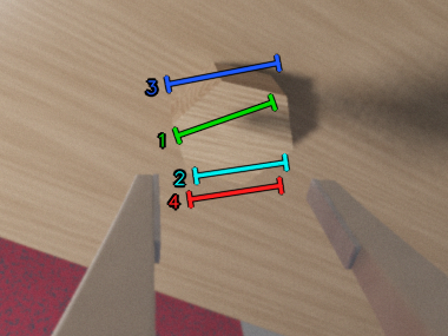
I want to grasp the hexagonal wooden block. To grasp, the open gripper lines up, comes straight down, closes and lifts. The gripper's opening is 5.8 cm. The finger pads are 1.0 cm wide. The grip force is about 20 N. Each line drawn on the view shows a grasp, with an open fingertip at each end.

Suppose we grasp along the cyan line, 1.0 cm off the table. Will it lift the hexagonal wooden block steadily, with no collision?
No.
